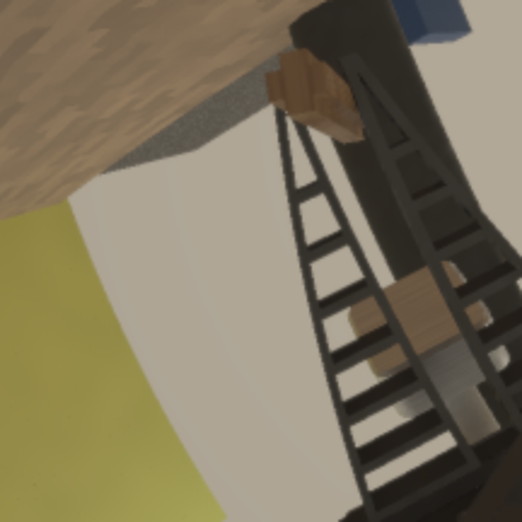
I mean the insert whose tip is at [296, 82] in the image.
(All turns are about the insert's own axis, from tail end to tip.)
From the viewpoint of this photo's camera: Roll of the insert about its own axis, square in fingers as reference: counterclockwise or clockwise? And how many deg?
15 deg clockwise
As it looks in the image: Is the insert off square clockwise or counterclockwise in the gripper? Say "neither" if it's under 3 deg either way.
Clockwise
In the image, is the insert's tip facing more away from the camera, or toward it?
Toward
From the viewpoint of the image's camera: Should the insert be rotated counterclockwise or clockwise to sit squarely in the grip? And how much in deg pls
15 deg counterclockwise
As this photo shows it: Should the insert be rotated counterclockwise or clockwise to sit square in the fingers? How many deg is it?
15 deg counterclockwise
